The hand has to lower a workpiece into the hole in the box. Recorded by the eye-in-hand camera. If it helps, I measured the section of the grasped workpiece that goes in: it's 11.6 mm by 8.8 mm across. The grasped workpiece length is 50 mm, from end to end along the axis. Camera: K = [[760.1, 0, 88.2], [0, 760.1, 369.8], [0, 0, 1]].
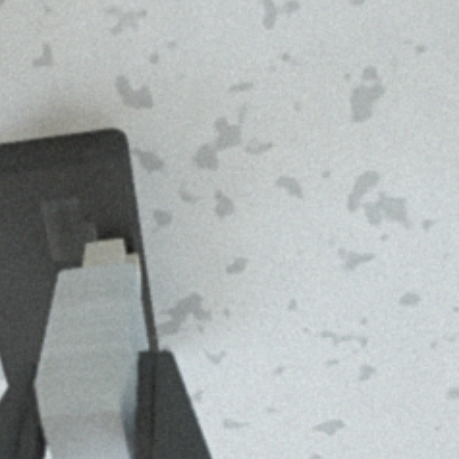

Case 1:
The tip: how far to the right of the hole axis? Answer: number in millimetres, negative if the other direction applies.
9

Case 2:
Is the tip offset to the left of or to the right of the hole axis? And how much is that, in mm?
9 mm right

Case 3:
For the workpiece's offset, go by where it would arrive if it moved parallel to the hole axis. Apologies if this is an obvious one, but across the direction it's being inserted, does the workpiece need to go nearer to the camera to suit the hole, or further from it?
nearer

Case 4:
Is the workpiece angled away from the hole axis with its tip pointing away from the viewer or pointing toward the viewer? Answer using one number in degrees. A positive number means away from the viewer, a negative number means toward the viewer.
1.0

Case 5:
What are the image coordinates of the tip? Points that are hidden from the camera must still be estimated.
[109, 268]

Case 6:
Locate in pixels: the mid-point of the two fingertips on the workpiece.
[97, 367]

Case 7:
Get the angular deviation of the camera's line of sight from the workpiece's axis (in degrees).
29.2

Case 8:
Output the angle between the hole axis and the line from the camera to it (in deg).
28.0

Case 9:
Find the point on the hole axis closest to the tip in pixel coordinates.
[63, 235]

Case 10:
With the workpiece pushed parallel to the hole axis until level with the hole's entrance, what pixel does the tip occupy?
[110, 263]
